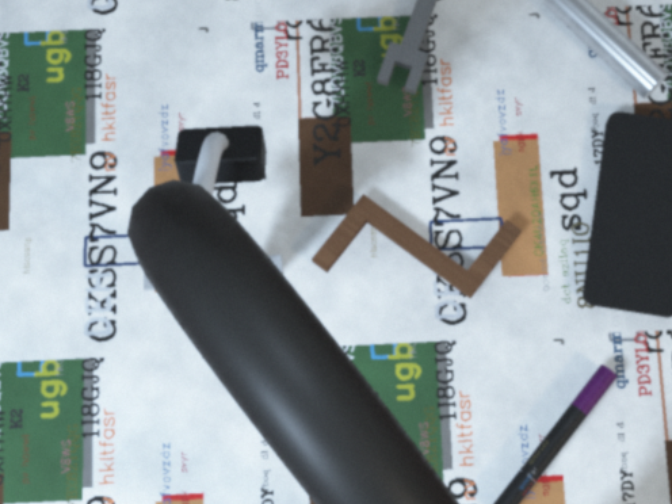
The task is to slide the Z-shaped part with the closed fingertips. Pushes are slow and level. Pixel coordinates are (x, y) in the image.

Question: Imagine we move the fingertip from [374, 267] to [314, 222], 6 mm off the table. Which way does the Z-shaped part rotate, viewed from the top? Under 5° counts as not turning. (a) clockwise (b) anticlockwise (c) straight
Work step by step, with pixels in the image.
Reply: In the image, it goes mostly left.
The center of mass is at [416, 246].
The push's line passes below the center of mass.
Pushing left, below the center of mass, turns it clockwise.
Answer: a
